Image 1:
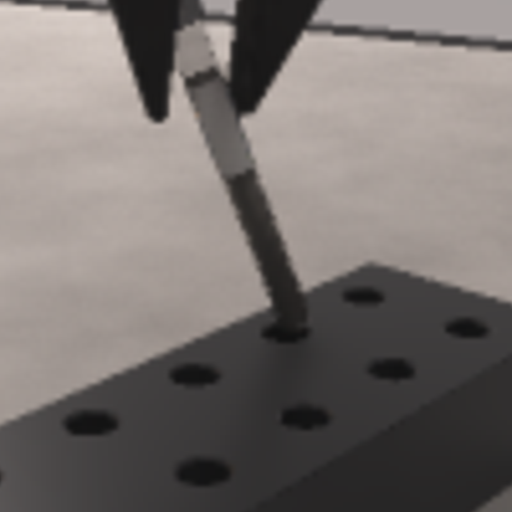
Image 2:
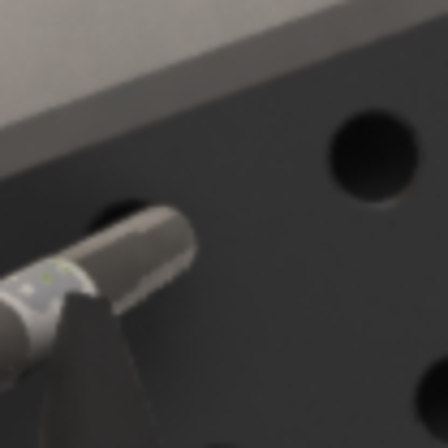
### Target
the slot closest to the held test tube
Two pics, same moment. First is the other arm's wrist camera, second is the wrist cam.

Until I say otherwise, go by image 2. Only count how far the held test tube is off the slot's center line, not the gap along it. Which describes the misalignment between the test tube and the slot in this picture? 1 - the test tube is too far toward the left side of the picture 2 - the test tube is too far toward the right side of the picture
2
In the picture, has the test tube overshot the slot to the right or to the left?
It has overshot to the right.
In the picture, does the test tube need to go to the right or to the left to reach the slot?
It needs to go to the left.
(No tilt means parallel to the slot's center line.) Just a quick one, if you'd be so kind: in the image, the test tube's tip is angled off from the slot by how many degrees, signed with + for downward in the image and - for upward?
+3.2°
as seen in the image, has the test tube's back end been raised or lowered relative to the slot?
it's been raised.
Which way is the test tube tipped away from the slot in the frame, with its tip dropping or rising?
dropping
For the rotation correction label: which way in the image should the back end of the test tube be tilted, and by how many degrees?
Right, 20.6°
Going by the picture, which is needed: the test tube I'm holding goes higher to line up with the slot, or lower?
lower
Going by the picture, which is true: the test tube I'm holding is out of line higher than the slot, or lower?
higher
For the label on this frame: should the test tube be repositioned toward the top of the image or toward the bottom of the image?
Bottom
